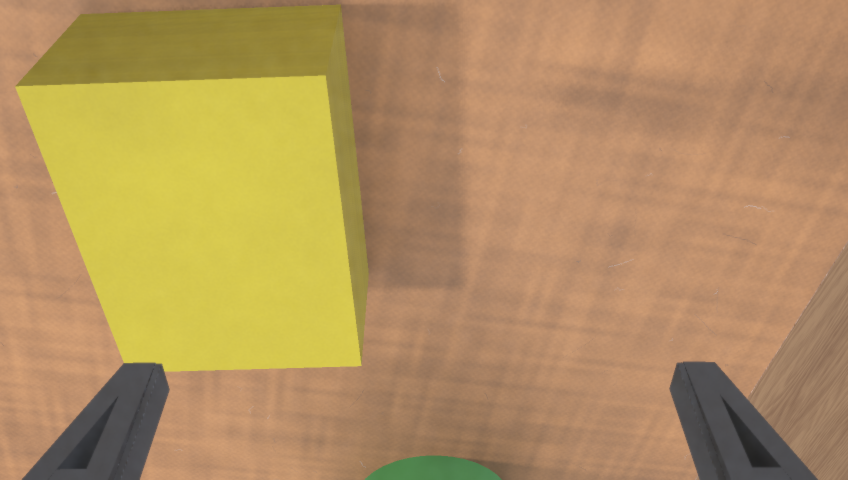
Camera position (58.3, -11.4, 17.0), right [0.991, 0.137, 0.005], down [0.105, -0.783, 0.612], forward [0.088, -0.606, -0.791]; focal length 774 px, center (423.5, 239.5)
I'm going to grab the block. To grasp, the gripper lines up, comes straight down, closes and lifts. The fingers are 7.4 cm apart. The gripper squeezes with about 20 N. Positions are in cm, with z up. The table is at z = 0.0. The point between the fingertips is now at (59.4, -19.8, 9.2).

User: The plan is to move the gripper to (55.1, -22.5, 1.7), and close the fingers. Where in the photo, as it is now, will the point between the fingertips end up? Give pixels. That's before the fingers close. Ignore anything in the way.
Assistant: (224, 199)

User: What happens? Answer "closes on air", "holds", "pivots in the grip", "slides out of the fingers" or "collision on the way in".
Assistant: holds
